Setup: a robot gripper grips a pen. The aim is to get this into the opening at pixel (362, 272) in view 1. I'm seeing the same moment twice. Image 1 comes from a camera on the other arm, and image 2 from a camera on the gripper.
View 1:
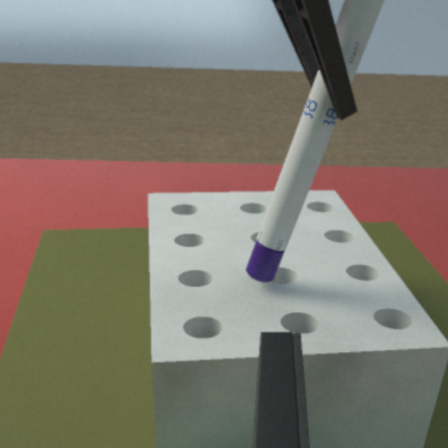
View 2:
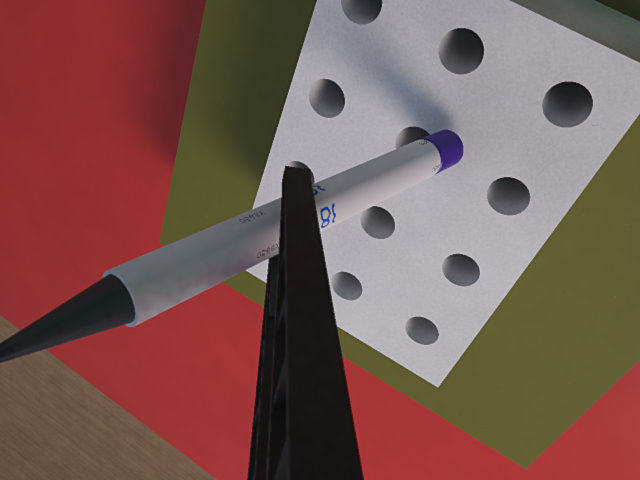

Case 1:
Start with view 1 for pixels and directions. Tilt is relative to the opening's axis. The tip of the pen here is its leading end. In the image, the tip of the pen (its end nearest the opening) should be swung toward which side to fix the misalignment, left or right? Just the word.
right

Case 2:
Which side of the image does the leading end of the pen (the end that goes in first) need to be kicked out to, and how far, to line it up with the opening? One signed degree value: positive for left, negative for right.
-15°

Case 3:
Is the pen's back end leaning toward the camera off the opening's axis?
No

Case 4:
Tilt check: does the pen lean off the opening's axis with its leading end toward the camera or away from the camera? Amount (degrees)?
Toward, 7°

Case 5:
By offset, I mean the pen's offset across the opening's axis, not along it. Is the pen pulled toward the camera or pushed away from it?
pulled

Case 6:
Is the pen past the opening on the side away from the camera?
No
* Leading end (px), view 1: (258, 276)
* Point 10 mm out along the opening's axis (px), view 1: (367, 246)
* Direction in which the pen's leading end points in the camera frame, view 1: [-0.31, 0.85, 0.43]
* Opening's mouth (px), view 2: (326, 98)
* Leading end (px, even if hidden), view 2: (449, 147)
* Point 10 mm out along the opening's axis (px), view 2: (311, 109)
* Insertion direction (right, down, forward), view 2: [0.43, -0.48, 0.77]
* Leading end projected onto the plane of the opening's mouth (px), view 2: (452, 142)
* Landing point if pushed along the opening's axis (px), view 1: (258, 285)
